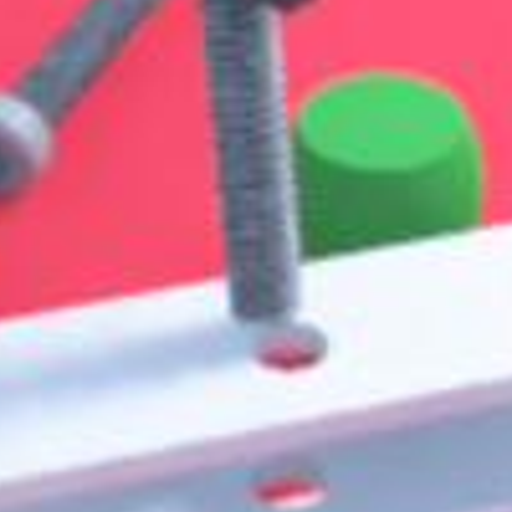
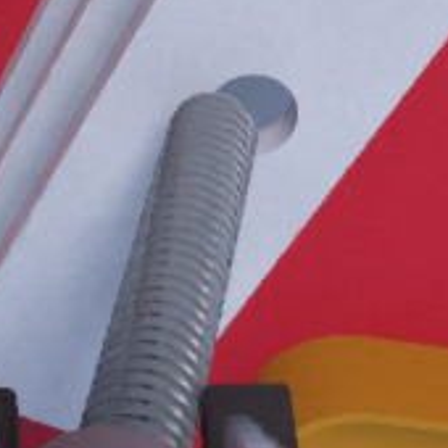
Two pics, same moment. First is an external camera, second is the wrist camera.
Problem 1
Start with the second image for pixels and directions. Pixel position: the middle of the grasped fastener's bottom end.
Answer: [214, 131]

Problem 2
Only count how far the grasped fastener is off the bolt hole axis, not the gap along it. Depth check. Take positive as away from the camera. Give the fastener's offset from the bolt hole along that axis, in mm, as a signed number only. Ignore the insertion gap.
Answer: -1

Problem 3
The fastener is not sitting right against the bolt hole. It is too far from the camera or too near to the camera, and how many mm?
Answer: Too near to the camera, by 1 mm.

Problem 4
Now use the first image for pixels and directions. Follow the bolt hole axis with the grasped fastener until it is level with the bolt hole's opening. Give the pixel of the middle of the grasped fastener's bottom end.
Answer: [266, 329]

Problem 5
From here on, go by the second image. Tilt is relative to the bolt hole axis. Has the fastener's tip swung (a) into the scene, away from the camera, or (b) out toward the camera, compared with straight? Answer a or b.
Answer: a

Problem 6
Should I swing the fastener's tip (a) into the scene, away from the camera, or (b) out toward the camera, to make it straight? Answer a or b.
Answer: b

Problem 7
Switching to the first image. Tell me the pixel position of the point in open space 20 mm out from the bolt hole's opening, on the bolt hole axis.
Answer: [289, 241]

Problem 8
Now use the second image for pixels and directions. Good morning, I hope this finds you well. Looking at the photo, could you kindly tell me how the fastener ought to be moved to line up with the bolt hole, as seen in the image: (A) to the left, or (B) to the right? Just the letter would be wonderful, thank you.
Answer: B

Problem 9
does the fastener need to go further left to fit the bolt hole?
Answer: no

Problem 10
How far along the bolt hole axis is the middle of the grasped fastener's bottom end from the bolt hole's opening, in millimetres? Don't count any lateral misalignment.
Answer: 4 mm

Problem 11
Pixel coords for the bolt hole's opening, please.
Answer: [251, 116]

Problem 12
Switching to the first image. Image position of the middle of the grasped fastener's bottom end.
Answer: [266, 309]

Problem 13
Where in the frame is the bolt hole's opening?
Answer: [289, 346]

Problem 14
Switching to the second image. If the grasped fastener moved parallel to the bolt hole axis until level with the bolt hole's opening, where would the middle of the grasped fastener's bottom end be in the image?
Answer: [212, 113]

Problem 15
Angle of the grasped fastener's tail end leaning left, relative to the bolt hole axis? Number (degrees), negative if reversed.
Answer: 11

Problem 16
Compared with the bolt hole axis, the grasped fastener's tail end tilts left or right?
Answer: left

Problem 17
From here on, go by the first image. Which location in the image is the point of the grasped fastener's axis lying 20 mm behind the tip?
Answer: [254, 191]

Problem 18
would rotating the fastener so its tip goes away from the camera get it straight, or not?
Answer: yes
